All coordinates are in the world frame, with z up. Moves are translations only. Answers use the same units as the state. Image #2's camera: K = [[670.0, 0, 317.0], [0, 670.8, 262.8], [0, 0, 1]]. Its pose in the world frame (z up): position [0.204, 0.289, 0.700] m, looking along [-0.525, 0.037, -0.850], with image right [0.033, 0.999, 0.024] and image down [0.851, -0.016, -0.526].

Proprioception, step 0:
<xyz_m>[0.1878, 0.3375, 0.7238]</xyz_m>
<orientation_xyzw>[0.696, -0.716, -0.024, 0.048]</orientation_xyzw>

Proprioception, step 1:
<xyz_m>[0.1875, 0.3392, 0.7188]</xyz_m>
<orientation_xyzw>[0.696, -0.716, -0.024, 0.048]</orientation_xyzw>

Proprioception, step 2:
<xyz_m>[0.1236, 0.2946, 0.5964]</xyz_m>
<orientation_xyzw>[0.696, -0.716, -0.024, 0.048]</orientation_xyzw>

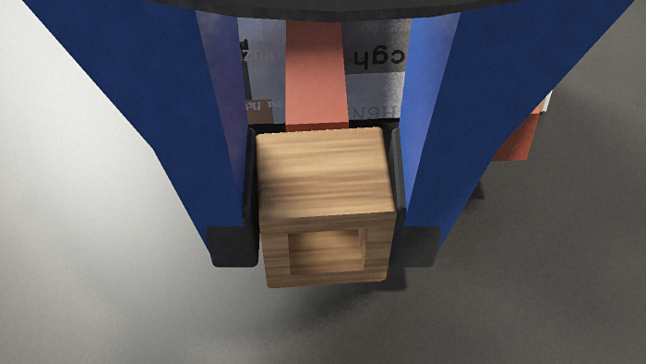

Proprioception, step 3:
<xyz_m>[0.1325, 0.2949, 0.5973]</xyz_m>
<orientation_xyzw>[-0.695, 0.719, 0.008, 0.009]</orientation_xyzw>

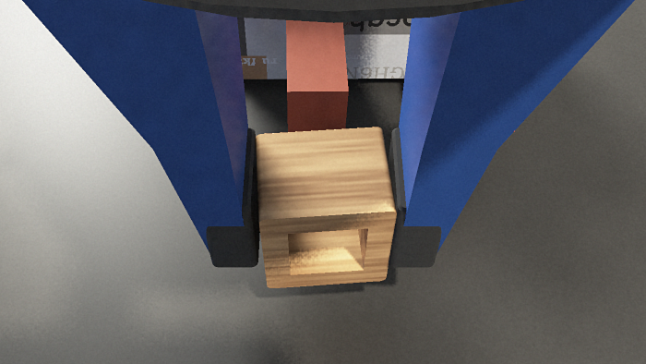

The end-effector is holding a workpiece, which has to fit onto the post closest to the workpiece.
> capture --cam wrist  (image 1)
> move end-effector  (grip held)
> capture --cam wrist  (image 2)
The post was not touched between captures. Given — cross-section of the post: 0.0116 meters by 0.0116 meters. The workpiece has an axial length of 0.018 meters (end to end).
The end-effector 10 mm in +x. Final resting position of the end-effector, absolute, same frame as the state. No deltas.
[0.1425, 0.2949, 0.5973]

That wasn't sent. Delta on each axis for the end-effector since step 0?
[-0.0553, -0.0426, -0.1265]

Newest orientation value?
[-0.695, 0.719, 0.008, 0.009]
